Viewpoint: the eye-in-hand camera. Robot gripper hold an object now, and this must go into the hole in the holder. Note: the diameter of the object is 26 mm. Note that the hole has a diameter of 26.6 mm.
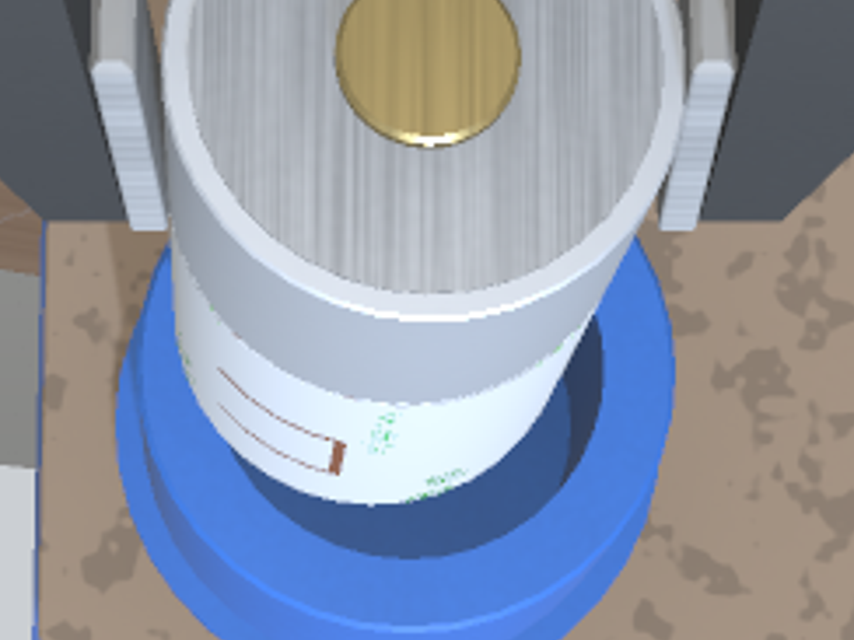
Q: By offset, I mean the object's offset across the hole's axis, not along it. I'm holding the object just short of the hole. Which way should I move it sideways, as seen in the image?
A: Right.

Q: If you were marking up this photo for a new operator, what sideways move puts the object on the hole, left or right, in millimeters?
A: Right, 2.7 mm

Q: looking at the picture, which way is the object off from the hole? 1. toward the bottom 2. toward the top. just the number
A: 2

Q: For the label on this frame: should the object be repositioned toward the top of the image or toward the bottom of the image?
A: Bottom
